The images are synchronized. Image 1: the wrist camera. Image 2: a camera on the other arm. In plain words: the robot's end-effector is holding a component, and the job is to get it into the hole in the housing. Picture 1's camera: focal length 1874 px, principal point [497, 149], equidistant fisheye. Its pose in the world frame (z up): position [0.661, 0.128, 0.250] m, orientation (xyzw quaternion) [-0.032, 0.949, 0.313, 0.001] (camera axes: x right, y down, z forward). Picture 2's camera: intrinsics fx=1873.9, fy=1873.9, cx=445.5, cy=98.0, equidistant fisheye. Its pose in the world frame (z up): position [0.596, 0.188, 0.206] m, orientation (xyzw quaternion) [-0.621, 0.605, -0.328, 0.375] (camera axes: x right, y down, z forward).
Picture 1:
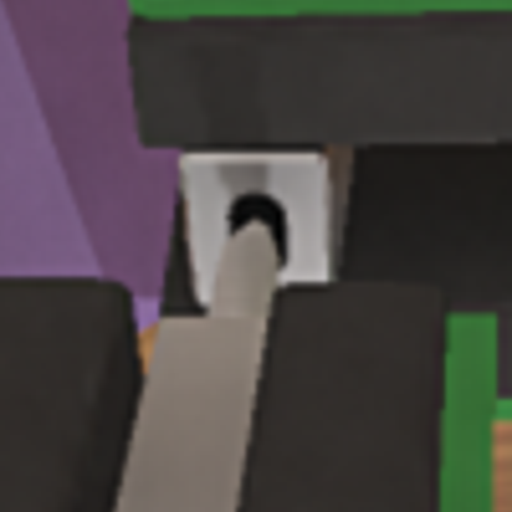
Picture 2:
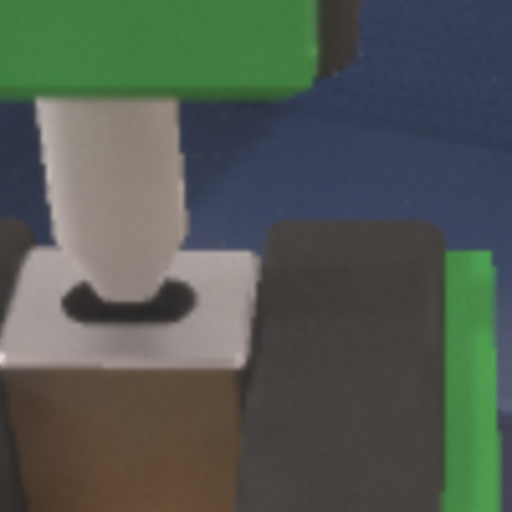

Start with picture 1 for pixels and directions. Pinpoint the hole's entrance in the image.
[258, 235]
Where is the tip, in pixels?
[257, 240]
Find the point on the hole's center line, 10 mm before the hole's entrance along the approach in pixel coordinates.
[241, 325]
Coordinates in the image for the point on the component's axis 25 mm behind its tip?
[212, 490]
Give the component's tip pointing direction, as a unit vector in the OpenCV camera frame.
[0.01, -0.56, 0.83]
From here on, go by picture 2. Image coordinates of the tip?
[128, 291]
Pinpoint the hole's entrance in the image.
[129, 301]
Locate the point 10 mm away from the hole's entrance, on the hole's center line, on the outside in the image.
[110, 143]
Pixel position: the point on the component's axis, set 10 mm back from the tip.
[109, 132]
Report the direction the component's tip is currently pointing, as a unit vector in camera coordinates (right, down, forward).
[0.00, 0.86, 0.51]
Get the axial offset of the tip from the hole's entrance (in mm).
1 mm
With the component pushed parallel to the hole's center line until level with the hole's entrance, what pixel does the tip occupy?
[129, 301]
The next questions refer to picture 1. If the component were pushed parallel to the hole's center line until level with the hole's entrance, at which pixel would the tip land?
[258, 235]
